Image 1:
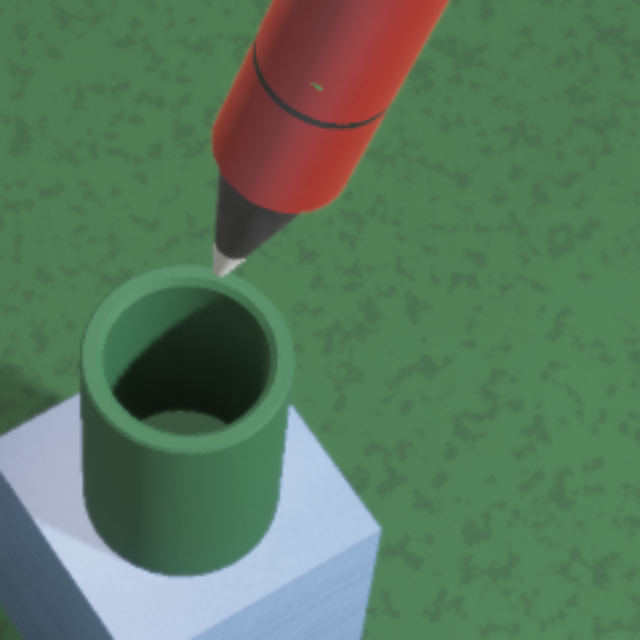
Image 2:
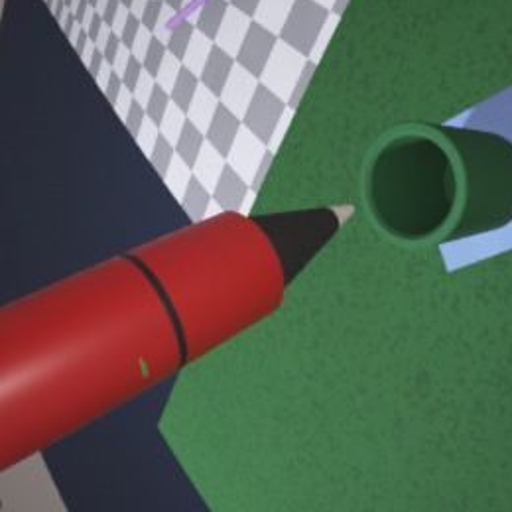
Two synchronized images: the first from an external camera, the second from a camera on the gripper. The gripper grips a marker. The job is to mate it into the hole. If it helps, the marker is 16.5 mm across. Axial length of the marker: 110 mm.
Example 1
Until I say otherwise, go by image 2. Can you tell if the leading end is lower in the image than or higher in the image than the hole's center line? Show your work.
Leading end at (350, 208), hole at (408, 185)
Gap along the axis ≈ 19.9 mm
Pushed straight in, it lands at (410, 202)
Its miss has a component of 17.2 px down in the image
Scale that way ≈ 4.75 px/mm
Offset = 17.2 / 4.75 = 3.6 mm
Final answer: Lower
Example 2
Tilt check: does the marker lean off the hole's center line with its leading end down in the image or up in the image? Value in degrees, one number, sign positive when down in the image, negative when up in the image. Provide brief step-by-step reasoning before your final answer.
Leading end at (350, 208)
50 mm back along its center line: (97, 338)
If it were straight, that would be at (75, 239)
The difference has a component of 103.4 px down in the image
At about 8.4 px/mm, that's 103.4 / 8.4 = 12.3 mm
Its back end leans asin(12.3 / 50) = 14° that way, so its leading end points up in the image
Final answer: -14
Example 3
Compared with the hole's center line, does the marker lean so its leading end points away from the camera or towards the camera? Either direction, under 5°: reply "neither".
neither
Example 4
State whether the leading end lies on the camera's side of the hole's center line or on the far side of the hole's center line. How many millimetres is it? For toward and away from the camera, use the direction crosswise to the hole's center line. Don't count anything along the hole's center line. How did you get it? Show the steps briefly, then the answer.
Image 2: leading end at (350, 208), hole at (408, 185)
Image 1: leading end at (219, 270), hole at (186, 356)
Let g be the gap along the axis, d the offset away from image 2's camera, and s the offset downward in image 2
s ≈ 3.6 mm
In image 2 it looks 10.6 mm out along the axis: 0.54 g + 0.84 d - 0.03 s = 10.6
In image 1 it looks 10.5 mm out along the axis: 0.48 g - 0.84 d + 0.25 s = 10.5
Solving: g = 19.9 mm, d = -0.1 mm
Final answer: Camera's side, 0.1 mm
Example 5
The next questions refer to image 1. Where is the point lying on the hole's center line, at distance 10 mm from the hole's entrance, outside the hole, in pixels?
(188, 317)
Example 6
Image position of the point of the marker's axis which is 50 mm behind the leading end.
(347, 23)
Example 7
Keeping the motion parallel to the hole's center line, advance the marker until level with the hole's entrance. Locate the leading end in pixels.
(214, 349)
